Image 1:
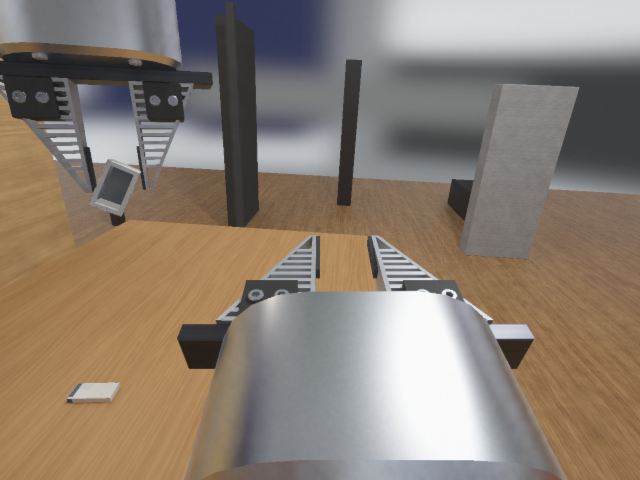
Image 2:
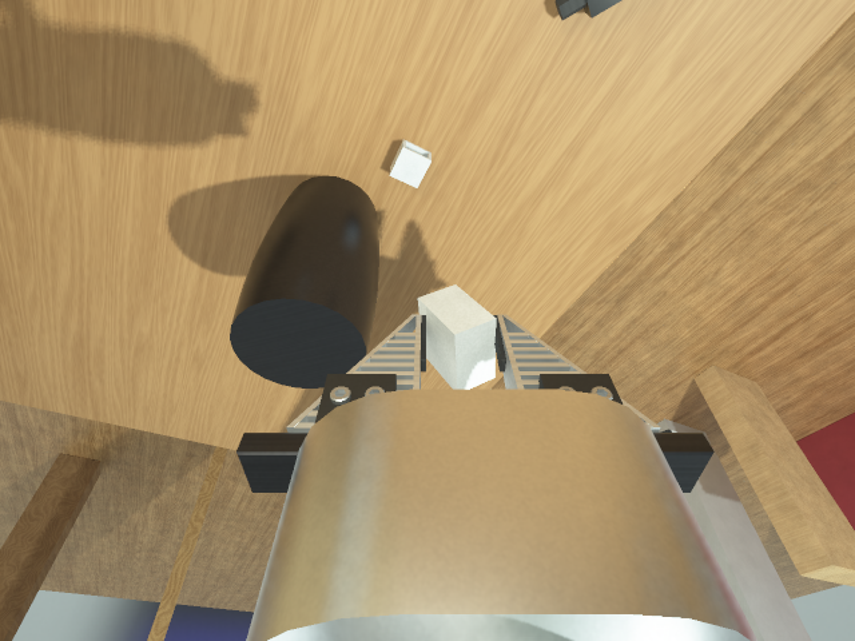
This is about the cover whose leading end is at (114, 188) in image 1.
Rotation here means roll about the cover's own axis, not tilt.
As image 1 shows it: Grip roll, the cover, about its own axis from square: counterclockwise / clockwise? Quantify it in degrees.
28° clockwise
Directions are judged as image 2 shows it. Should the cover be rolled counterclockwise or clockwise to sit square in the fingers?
Clockwise
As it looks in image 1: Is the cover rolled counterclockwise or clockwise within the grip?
Clockwise
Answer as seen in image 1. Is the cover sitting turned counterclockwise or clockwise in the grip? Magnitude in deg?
28° clockwise
